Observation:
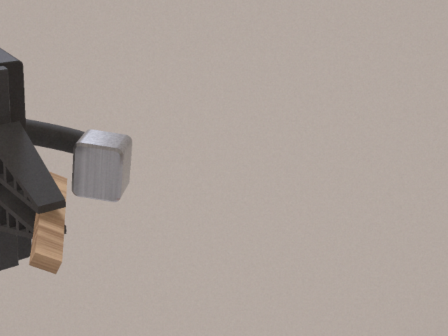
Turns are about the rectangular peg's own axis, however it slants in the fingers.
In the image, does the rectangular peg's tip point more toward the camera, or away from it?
toward
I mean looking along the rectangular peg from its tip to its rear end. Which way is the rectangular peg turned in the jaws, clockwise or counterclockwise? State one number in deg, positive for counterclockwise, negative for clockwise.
-24
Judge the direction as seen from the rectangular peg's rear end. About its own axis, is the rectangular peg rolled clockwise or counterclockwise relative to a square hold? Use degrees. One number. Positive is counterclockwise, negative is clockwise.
24
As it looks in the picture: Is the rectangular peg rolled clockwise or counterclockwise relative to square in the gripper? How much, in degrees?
clockwise, 24°
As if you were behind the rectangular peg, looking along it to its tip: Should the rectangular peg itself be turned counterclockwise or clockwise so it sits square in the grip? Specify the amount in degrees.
clockwise, 24°
